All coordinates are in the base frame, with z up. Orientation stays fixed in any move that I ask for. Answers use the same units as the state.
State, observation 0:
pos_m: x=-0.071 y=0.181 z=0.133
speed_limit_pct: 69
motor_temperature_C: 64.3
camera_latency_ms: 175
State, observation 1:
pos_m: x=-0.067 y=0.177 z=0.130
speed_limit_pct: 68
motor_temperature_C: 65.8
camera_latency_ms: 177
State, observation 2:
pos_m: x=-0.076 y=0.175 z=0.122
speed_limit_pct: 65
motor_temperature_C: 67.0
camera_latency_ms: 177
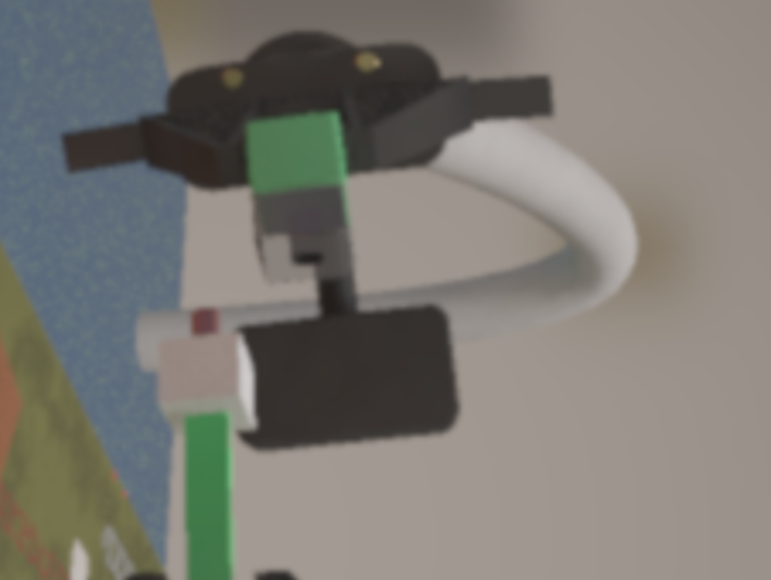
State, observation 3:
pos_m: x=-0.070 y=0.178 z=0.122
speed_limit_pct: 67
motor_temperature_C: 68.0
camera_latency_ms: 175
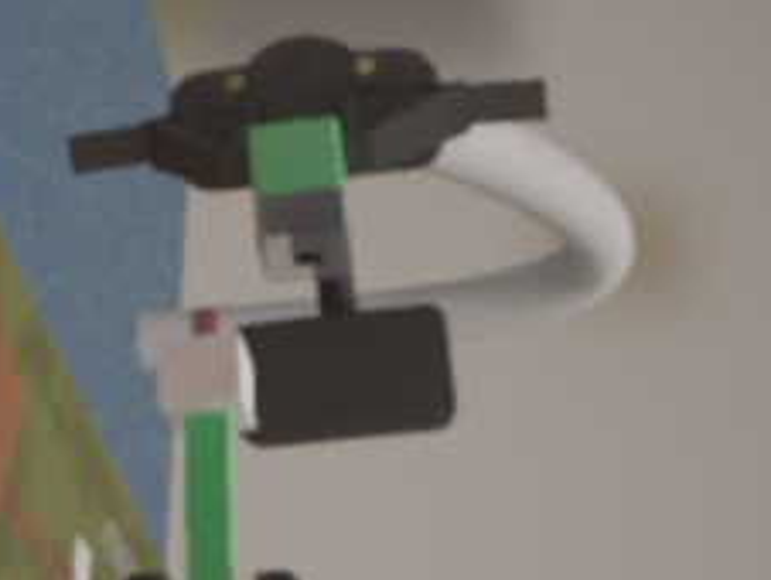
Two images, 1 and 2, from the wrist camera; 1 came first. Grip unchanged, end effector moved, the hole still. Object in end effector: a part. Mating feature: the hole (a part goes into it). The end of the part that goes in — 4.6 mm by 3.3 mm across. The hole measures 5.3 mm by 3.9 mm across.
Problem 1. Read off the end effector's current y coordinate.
0.178
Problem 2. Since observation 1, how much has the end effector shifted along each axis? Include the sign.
x=-0.003 y=0.001 z=-0.008
